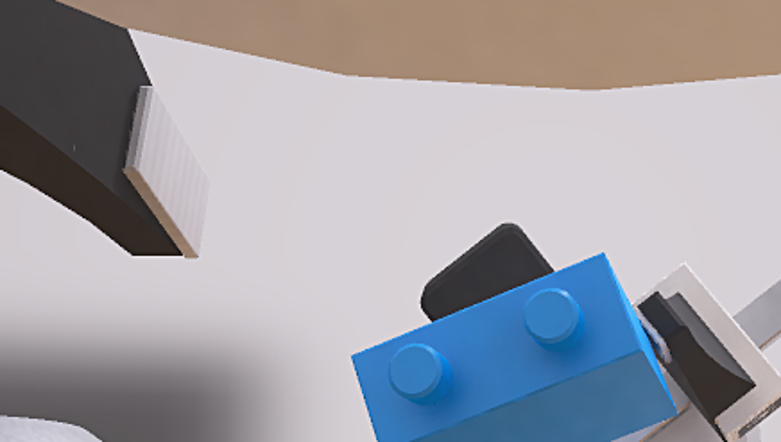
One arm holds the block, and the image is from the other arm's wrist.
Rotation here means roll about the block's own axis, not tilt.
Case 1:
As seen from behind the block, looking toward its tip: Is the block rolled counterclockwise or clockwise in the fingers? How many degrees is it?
Counterclockwise, 16.7°
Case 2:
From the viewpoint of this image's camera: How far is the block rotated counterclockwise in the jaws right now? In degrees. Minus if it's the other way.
-16.7
